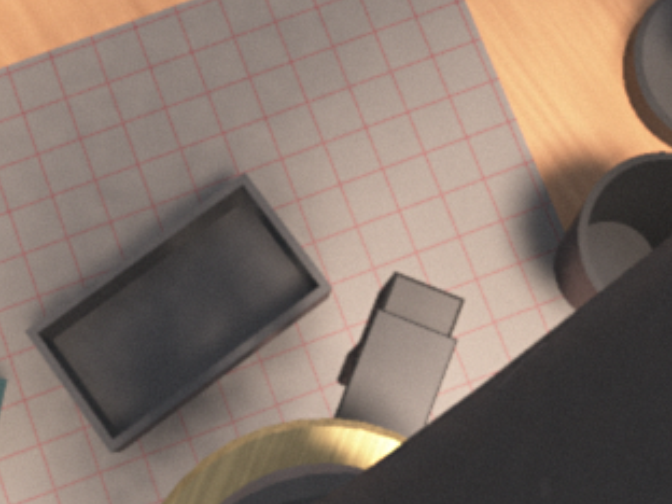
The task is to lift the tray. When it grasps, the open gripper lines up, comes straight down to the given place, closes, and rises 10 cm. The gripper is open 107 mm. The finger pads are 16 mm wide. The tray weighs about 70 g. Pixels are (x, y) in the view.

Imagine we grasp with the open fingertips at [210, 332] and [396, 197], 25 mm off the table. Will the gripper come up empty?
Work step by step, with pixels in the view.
Way in: clear.
The fingers overlap it by 15 mm from their tips.
Width at the pads: 3 mm
Once gripped, the pads press on it head-on.
Weight: about 70 g
Center of mass: [183, 315], 61 mm horizontally from the middle of where it's gripped
The pads can hold that.
Answer: No.
